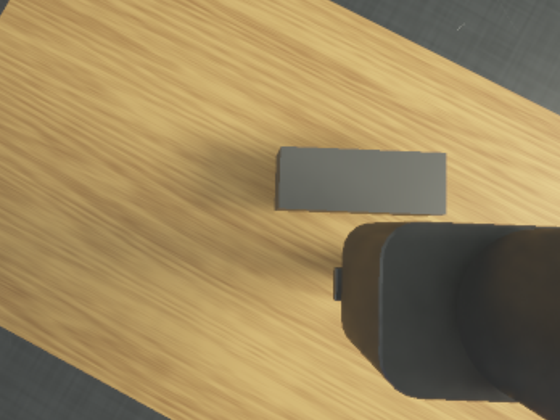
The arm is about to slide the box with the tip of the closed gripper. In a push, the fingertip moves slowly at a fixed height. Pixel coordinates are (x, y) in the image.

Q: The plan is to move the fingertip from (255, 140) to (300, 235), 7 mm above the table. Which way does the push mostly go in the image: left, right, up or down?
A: down

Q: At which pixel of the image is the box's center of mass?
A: (355, 183)

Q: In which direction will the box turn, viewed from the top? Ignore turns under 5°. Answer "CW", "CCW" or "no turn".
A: CCW
